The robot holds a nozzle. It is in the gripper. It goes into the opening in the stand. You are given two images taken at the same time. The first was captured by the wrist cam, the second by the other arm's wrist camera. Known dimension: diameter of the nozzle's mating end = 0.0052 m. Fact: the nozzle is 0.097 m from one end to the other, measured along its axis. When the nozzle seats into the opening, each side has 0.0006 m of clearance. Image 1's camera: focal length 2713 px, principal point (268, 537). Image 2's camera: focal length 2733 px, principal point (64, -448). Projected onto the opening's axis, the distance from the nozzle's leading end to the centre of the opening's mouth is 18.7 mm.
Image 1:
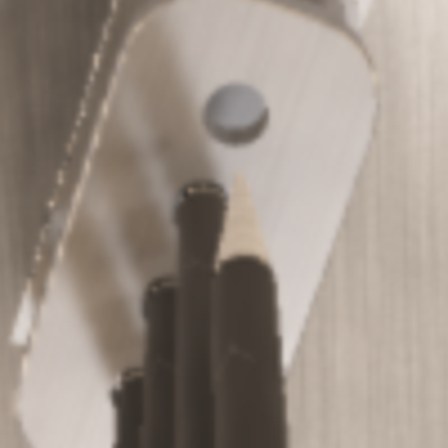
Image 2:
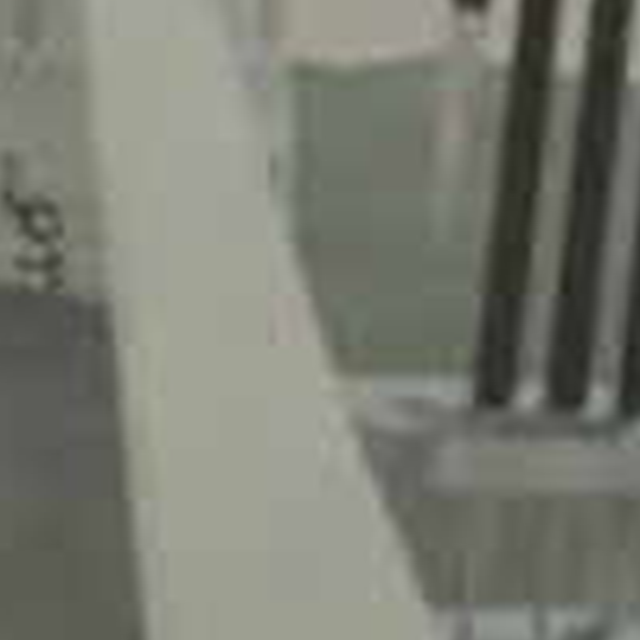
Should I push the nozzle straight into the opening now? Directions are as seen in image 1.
Yes. It's lined up and straight, so guide it straight in.
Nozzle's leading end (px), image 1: (239, 177)
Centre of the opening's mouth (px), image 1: (236, 115)
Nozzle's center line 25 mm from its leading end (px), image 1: (243, 268)
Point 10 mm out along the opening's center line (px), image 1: (238, 144)
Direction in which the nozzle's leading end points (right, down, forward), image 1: [-0.02, -0.42, 0.91]
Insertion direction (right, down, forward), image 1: [-0.03, -0.42, 0.90]
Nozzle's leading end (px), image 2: (438, 246)
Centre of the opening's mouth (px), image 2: (416, 405)
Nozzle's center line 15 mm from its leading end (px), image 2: (454, 120)
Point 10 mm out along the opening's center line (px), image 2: (427, 320)
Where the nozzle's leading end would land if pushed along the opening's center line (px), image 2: (419, 405)
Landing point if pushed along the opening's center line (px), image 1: (235, 119)
